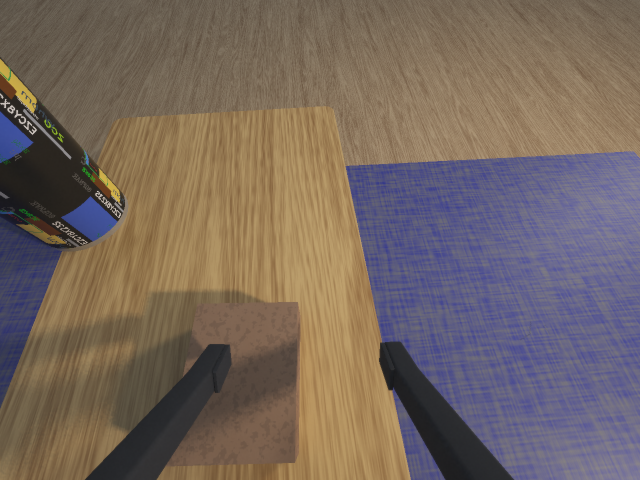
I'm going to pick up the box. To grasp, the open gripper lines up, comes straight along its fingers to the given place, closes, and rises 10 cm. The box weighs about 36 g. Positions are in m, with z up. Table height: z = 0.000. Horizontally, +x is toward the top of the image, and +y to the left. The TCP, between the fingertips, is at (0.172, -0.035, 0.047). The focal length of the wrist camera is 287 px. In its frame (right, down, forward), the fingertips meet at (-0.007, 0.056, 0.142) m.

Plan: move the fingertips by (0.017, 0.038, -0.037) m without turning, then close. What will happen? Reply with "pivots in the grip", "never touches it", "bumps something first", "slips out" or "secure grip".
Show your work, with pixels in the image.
Open fingertips: (190, 334) and (306, 332)
Their height above the table: 0.009 m
Way in: clear.
The fingers overlap it by 0.038 m from their tips.
Width at the pads: 0.058 m
Once gripped, the pads press on it head-on.
Weight: about 36 g
Center of mass: (246, 376)
The pads can hold that.
Answer: secure grip
